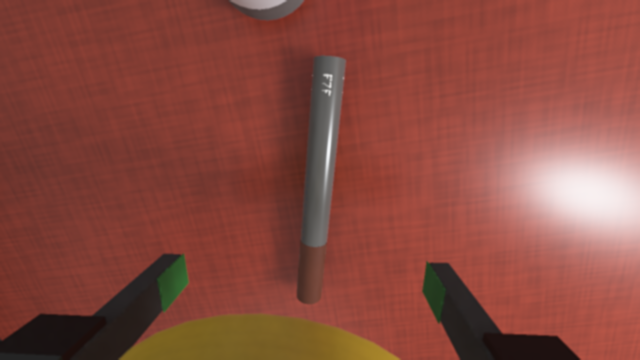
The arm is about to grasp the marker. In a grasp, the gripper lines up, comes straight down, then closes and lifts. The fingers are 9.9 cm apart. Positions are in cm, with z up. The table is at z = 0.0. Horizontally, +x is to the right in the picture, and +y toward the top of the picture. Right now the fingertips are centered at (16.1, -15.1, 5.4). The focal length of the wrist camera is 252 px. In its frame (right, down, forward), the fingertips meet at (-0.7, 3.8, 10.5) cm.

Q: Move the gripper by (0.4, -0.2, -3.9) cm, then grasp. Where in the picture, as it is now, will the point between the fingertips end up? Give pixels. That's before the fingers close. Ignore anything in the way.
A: (317, 232)

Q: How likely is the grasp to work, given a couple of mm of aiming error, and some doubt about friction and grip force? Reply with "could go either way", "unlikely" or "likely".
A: unlikely

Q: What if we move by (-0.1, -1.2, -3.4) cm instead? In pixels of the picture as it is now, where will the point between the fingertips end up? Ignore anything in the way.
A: (308, 252)

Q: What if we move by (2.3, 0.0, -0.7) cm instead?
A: (356, 263)

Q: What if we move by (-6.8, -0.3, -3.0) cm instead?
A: (185, 239)

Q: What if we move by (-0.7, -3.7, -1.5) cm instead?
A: (293, 315)
